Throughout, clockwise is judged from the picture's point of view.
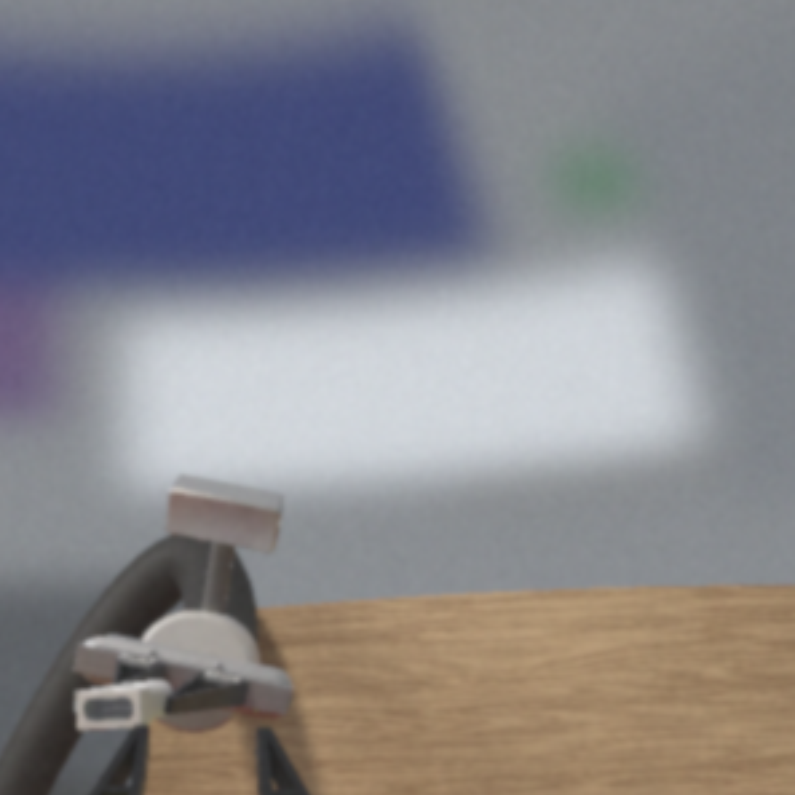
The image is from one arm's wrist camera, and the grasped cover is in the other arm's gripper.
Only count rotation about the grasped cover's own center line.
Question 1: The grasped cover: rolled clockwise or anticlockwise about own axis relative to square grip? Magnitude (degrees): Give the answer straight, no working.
Anticlockwise, 15°
